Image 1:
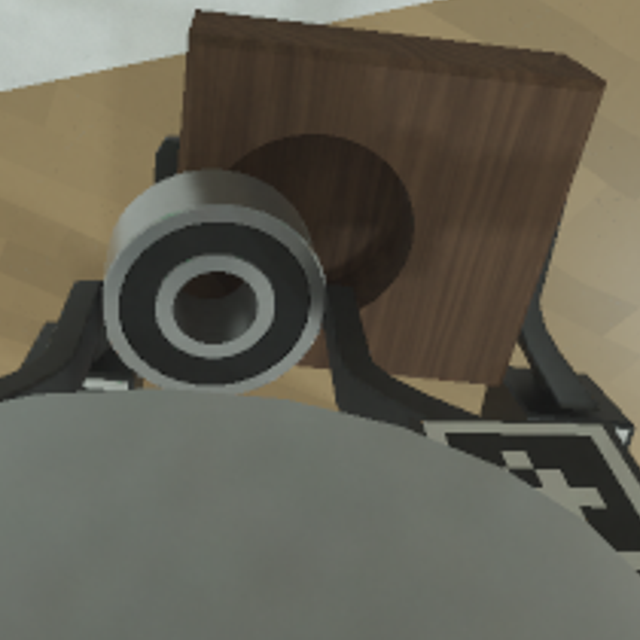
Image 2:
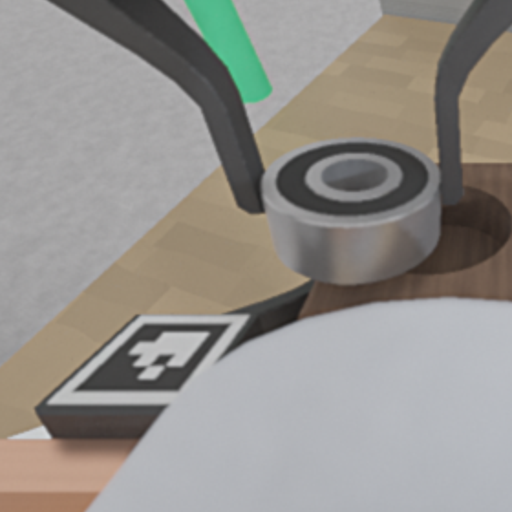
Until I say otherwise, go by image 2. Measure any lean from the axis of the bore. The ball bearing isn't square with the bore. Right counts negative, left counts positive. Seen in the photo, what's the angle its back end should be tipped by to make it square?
6°

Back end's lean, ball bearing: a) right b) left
a

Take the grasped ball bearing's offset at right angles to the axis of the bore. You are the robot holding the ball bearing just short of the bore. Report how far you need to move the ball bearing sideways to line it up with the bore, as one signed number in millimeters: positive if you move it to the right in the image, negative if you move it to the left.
+13.7 mm

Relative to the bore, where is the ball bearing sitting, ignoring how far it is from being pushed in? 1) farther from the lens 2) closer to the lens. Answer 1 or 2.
2

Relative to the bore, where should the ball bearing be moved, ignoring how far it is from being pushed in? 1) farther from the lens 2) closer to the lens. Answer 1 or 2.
1

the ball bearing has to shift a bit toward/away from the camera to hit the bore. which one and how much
away, 1.7 mm
